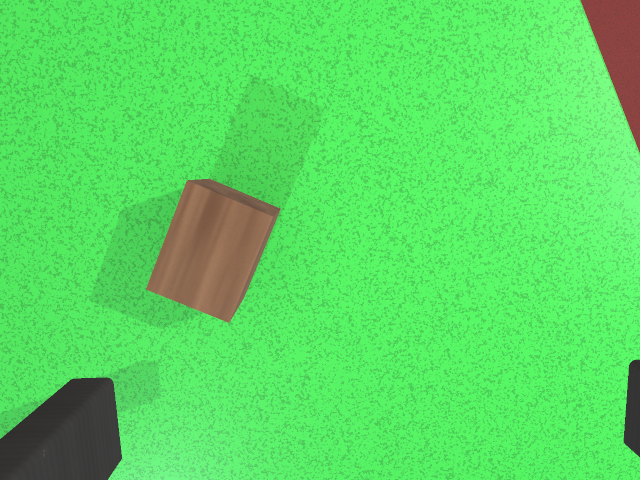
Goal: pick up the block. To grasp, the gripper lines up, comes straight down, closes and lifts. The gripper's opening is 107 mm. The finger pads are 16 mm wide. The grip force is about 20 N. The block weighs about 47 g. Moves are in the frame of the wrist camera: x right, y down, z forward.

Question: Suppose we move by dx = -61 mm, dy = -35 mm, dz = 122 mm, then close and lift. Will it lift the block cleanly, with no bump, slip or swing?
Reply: Yes.

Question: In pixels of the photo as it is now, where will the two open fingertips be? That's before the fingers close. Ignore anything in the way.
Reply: [104, 245] and [326, 238]

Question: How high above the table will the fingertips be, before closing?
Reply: 15 mm
